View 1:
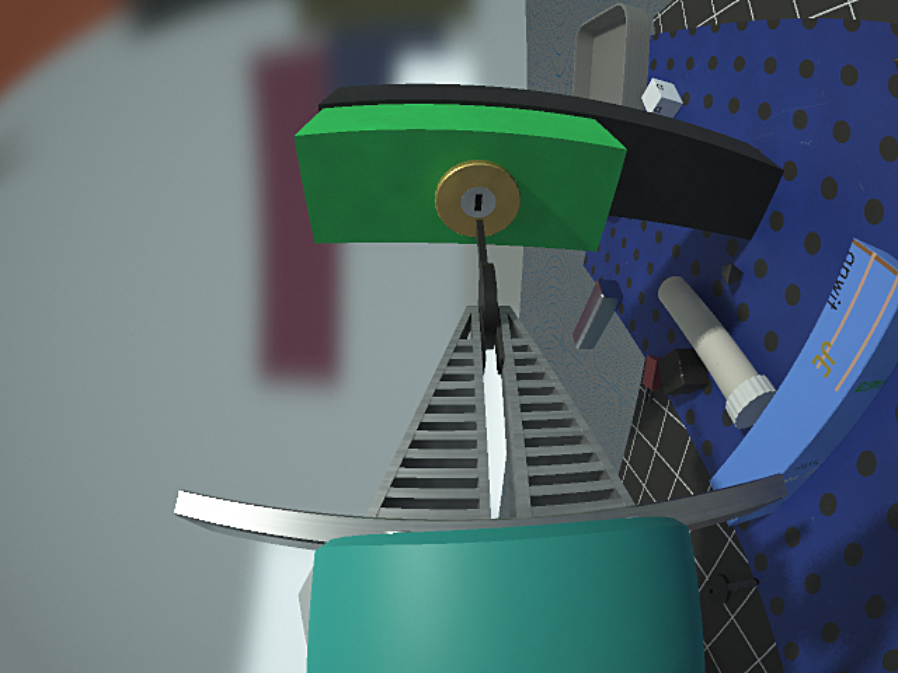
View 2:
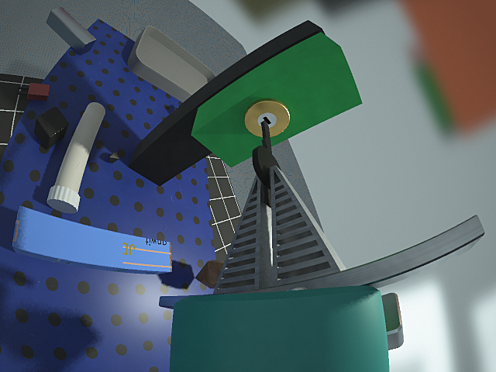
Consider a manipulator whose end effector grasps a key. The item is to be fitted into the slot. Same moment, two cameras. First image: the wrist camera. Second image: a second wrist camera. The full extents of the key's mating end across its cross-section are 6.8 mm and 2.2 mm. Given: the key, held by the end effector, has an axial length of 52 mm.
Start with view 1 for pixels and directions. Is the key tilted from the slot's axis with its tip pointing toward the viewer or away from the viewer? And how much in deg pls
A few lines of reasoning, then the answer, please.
Tip at (478, 222)
50 mm back along its center line: (489, 333)
If it were straight, that would be at (490, 326)
The difference has a component of 6.5 px away from the viewer
At about 2.62 px/mm, that's 6.5 / 2.62 = 2.5 mm
Its tail end leans asin(2.5 / 50) = 3° that way, so its tip points toward the viewer
So: toward, 3°
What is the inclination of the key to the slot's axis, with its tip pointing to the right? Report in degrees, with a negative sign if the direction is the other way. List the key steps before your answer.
Tip at (478, 222)
50 mm back along its center line: (489, 333)
If it were straight, that would be at (490, 326)
The difference has a component of 2.3 px to the left
At about 3.9 px/mm, that's 2.3 / 3.9 = 0.6 mm
Its tail end leans asin(0.6 / 50) = 1° that way, so its tip points to the right
So: 1
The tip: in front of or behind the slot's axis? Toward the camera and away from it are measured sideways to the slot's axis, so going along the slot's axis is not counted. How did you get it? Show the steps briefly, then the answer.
View 1: tip at (478, 222), slot at (478, 202)
View 2: tip at (264, 122), slot at (267, 120)
Let g be the gap along the axis, d the offset away from view 1's camera, and s the offset to the right in view 1
s ≈ -0.7 mm
In view 1 it looks 7.1 mm out along the axis: 0.48 g + 0.88 d = 7.1
In view 2 it looks 0.7 mm out along the axis: 0.6 g - 0.65 d + 0.47 s = 0.7
Solving: g = 6.6 mm, d = 4.5 mm
So: behind
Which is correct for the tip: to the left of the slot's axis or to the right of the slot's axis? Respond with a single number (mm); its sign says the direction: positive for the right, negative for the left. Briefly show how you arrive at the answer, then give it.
Tip at (478, 222), slot at (478, 202)
Gap along the axis ≈ 6.6 mm
Pushed straight in, it lands at (477, 213)
Its miss has a component of 2.1 px to the left
Scale that way ≈ 2.77 px/mm
Offset = 2.1 / 2.77 = 0.8 mm
So: -0.8
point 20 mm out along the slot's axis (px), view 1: (482, 232)
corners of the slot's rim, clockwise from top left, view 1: (475, 193), (482, 194), (481, 211), (474, 210)
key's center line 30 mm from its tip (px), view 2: (267, 153)
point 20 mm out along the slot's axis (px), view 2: (270, 140)
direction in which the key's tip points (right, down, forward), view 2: [0.00, -0.78, 0.62]
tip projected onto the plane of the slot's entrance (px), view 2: (263, 116)
